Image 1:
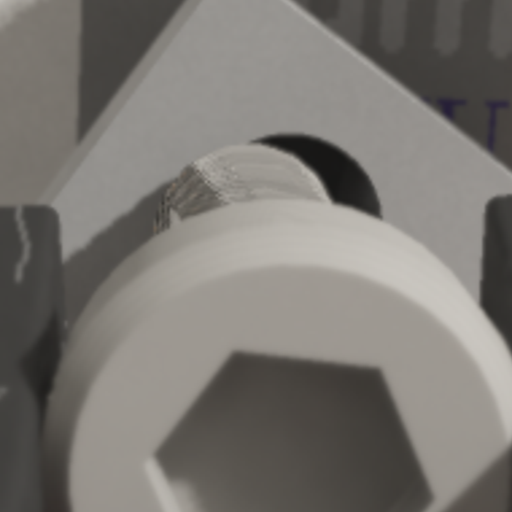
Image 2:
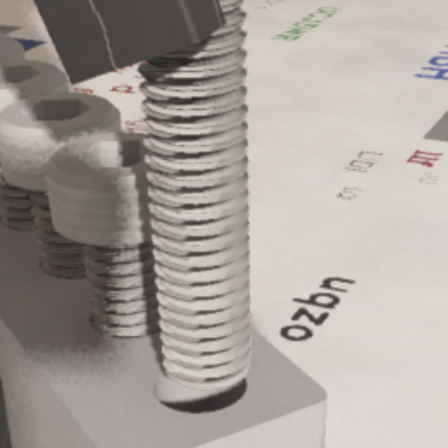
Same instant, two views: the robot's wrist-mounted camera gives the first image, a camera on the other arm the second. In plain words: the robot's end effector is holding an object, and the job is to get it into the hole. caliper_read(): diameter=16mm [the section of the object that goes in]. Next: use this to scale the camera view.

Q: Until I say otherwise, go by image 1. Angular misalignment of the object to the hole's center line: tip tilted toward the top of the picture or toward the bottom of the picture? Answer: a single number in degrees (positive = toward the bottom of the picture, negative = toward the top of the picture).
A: 0

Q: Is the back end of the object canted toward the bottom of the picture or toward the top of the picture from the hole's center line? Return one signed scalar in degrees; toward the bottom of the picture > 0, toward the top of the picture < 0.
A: 0

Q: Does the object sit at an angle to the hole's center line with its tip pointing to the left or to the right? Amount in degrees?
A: 0 deg

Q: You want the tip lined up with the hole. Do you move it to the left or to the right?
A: Right

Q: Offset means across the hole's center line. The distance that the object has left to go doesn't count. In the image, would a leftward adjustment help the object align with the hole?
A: No
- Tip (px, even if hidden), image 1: [246, 232]
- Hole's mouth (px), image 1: [289, 226]
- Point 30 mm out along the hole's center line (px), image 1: [306, 288]
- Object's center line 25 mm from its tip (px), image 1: [255, 283]
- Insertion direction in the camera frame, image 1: [-0.01, -0.23, 0.97]
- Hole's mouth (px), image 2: [199, 385]
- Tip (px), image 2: [207, 366]
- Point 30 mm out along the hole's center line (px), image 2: [190, 223]
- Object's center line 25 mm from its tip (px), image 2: [200, 233]
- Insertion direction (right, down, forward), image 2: [0.04, 0.78, 0.62]
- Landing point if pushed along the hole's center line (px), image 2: [207, 374]
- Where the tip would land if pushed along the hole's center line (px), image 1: [245, 229]
